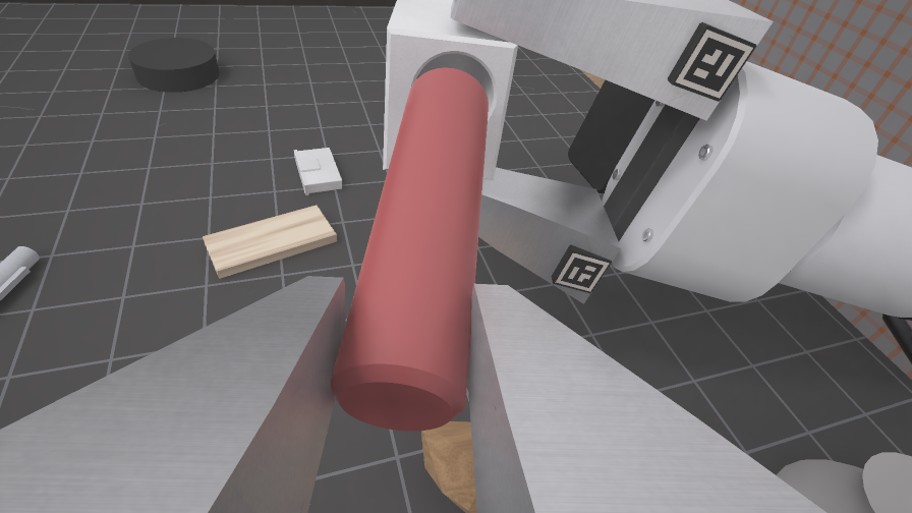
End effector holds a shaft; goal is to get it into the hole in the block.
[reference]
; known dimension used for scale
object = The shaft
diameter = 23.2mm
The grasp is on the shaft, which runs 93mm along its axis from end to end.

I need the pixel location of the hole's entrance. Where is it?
(453, 96)
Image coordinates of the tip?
(448, 102)
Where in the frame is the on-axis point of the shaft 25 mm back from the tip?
(439, 156)
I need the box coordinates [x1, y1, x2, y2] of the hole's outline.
[413, 54, 494, 133]
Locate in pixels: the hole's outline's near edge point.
(452, 54)
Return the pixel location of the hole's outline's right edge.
(494, 94)
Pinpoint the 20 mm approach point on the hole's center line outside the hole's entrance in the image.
(455, 121)
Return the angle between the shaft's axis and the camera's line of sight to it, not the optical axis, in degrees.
33°
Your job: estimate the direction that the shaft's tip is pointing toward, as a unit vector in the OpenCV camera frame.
[0.09, -0.76, 0.65]
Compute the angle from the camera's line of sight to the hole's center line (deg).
20°
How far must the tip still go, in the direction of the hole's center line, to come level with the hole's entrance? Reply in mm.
15 mm
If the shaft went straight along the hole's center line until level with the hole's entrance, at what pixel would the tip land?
(448, 84)
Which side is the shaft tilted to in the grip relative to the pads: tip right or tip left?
right
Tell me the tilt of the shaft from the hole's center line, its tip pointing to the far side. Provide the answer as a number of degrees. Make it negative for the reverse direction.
-11
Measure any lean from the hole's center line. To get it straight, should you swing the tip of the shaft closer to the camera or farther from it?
farther
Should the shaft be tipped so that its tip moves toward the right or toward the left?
Its tip should move toward the left.
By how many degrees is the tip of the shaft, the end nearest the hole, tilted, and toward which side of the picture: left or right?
6° to the right
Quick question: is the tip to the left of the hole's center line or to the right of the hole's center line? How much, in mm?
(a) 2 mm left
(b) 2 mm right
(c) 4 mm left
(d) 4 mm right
a
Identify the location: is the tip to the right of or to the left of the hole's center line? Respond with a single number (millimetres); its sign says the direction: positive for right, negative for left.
-2
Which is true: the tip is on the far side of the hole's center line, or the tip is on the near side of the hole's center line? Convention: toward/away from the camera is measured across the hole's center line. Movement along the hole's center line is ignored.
near side
